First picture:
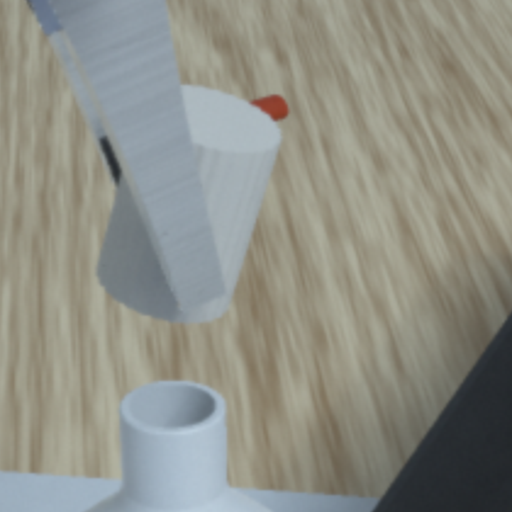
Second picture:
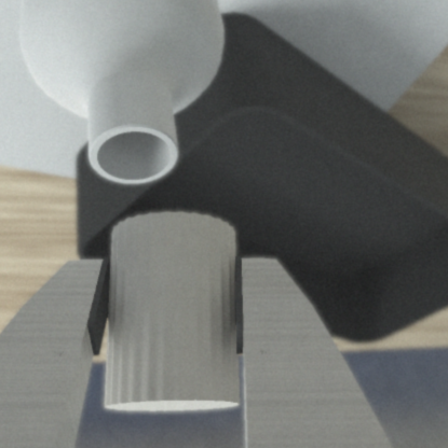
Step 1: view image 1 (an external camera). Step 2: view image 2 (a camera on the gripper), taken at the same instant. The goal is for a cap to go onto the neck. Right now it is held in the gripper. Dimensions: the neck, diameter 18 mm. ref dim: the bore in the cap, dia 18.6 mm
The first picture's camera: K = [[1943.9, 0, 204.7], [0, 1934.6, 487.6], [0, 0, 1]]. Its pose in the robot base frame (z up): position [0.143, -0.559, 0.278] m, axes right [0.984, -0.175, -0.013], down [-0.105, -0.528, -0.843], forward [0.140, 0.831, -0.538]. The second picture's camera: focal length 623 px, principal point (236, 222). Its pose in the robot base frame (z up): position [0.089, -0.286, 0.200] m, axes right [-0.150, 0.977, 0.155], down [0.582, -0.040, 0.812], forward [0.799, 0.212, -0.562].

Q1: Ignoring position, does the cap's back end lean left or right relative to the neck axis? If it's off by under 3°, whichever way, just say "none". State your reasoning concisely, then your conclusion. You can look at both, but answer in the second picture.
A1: Leading end at (174, 233)
30 mm back along its center line: (172, 399)
If it were straight, that would be at (192, 388)
The difference has a component of 20.4 px left
At about 6.11 px/mm, that's 20.4 / 6.11 = 3.3 mm
Its back end leans asin(3.3 / 30) = 6° that way, so its leading end points right
So: left
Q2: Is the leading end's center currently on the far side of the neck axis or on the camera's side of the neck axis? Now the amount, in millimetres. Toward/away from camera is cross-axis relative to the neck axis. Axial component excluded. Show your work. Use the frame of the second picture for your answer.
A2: The second picture: leading end at (174, 233), neck at (134, 156)
The first picture: leading end at (163, 286), neck at (172, 405)
Let g be the gap along the axis, d the offset away from the second picture's camera, and s the offset to the right in the second picture
s ≈ 6.1 mm
In the second picture it looks 14.8 mm out along the axis: 0.75 g + 0.66 d - 0.02 s = 14.8
In the first picture it looks -1.0 mm across the axis (right is positive): 0.97 d - 0.25 s = -1.0
Solving: g = 19.4 mm, d = 0.5 mm
So: far side, 0.5 mm
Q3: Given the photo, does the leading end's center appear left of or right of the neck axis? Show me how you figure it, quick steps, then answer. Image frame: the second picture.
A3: Leading end at (174, 233), neck at (134, 156)
Gap along the axis ≈ 19.4 mm
Pushed straight on, it lands at (164, 156)
Its miss has a component of 30.5 px right
Scale that way ≈ 4.96 px/mm
Offset = 30.5 / 4.96 = 6.1 mm
So: right
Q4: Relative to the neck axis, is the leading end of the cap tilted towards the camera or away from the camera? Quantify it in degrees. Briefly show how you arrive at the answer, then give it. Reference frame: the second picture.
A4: If it were straight, the cap would be seen about 56° from end-on
It's seen about 70° from end-on
Its back end leans 70 - 56 = 14° away from the camera, so its leading end points towards the camera
So: towards, 14°
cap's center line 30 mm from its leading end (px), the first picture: (210, 123)
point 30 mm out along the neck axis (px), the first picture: (168, 243)
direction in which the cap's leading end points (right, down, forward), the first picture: [-0.26, 0.79, 0.55]
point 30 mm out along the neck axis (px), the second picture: (145, 285)
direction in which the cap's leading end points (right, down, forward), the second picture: [-0.03, -0.94, 0.35]
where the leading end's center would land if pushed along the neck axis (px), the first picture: (165, 387)
